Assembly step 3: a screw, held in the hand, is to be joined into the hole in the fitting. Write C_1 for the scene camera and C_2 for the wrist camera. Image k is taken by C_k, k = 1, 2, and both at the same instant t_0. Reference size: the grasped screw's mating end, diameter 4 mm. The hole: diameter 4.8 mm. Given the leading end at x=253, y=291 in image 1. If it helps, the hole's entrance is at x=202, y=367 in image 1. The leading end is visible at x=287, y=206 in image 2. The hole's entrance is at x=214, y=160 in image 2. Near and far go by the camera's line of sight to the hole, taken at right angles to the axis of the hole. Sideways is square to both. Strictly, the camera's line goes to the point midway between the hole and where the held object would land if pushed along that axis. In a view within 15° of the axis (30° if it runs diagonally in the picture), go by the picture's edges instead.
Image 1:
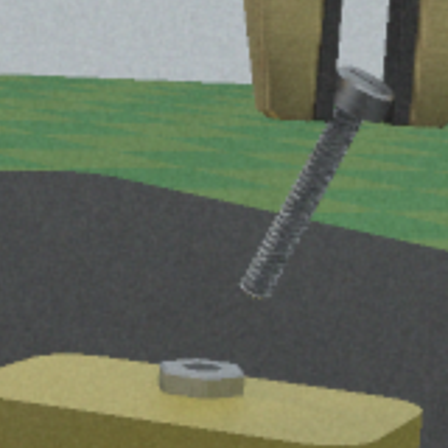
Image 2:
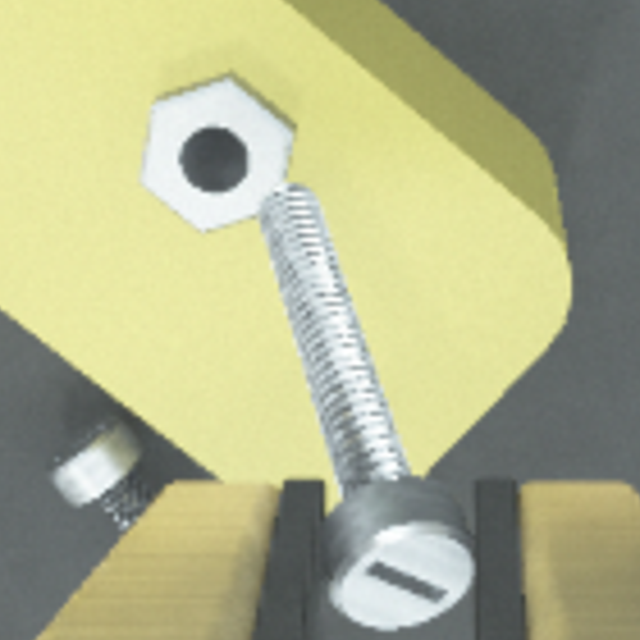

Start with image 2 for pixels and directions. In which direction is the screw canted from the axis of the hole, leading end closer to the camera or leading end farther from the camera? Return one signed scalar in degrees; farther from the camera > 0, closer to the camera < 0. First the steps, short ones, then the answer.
Leading end at x=287, y=206
30 mm back along its center line: x=406, y=578
If it were straight, that would be at x=230, y=411
The difference has a component of 134.2 px farther from the camera
At about 18.89 px/mm, that's 134.2 / 18.89 = 7.1 mm
Its tail end leans asin(7.1 / 30) = 14° that way, so its leading end points closer to the camera
So: -14
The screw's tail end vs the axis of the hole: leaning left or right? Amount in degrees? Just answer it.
22° right
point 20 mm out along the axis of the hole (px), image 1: x=216, y=202
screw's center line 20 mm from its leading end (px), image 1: x=328, y=153
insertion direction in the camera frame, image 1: [-0.09, 1.00, 0.02]
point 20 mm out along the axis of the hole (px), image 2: x=170, y=264
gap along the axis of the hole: 9.2 mm
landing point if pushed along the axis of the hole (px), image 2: x=299, y=162
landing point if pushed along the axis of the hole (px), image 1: x=247, y=367
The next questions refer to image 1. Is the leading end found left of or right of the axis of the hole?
right
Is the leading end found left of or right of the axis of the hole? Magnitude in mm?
5.4 mm right
